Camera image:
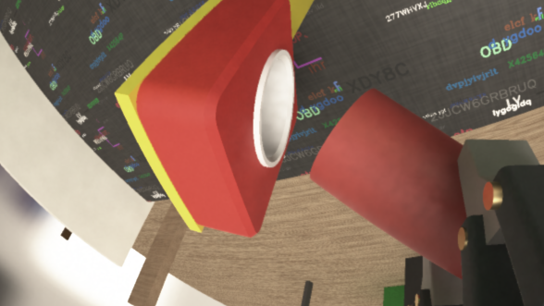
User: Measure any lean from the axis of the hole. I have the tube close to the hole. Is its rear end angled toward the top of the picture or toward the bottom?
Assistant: Bottom
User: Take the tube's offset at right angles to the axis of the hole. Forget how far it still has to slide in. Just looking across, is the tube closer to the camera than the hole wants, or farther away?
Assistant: closer
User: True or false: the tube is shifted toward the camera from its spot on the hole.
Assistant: True
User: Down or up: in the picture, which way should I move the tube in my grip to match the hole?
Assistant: up
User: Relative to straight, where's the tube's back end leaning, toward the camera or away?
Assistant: It's leaning toward the camera.
